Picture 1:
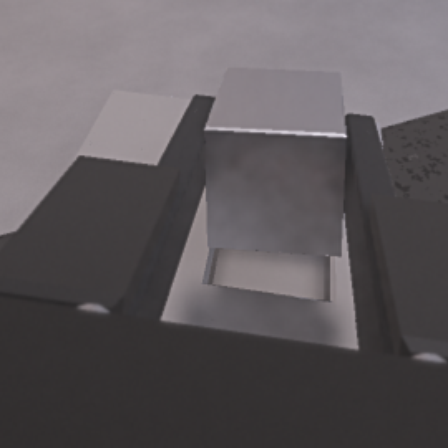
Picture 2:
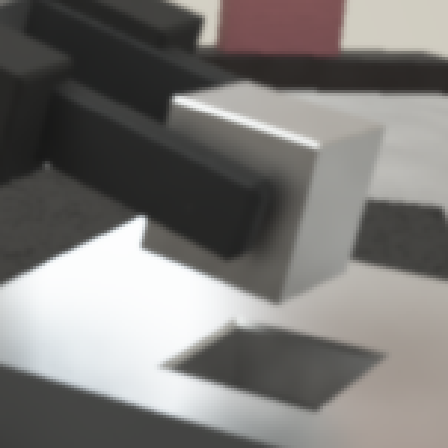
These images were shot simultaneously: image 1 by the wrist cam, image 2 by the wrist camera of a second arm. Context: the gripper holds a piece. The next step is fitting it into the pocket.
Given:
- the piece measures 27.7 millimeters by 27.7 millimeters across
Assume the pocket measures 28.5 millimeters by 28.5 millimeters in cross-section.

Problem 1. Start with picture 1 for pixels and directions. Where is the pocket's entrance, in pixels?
[273, 236]

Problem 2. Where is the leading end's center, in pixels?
[278, 208]

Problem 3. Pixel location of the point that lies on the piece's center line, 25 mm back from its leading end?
[279, 110]

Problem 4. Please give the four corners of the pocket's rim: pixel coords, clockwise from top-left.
[227, 186], [329, 200], [330, 297], [207, 280]

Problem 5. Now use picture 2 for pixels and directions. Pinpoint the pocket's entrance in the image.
[273, 361]

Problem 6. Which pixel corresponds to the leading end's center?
[242, 262]

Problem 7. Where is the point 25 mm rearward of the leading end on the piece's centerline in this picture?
[276, 129]

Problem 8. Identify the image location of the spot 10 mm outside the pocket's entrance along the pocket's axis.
[277, 309]

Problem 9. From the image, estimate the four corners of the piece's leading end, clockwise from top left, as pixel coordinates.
[138, 249], [211, 223], [345, 274], [278, 306]

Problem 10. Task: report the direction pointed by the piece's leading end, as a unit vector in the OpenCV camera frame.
[-0.16, 0.93, 0.33]

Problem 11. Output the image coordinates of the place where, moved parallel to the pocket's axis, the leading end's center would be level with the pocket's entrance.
[237, 352]

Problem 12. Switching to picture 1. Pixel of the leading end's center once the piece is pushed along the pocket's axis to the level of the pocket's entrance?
[272, 261]

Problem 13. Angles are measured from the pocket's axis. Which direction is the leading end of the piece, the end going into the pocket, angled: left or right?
right

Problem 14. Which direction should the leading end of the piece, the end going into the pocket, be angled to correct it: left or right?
left

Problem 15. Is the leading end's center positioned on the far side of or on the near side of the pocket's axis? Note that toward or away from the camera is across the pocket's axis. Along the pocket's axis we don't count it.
Near side

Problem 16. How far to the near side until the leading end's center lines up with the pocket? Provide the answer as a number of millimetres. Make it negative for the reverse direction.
-7.1

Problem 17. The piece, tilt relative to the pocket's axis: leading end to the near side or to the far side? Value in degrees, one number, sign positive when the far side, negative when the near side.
-8

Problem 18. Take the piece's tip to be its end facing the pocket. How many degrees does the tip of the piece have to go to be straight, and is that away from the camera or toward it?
8°, away from the camera

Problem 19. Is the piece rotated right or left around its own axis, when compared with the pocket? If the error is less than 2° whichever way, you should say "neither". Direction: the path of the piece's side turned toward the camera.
neither

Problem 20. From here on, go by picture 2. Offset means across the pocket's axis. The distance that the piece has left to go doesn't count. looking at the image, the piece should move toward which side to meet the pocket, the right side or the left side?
the right side

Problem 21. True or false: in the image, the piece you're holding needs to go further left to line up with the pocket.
False
